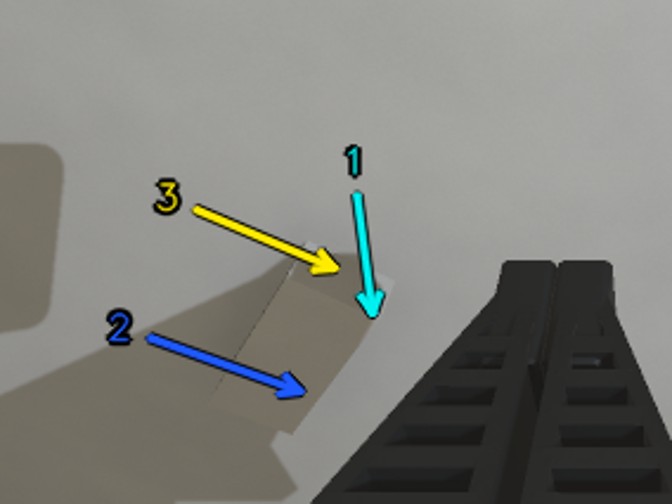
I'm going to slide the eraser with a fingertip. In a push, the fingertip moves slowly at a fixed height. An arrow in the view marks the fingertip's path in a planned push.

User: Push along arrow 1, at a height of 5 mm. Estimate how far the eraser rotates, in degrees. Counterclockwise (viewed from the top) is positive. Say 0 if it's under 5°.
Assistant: -16
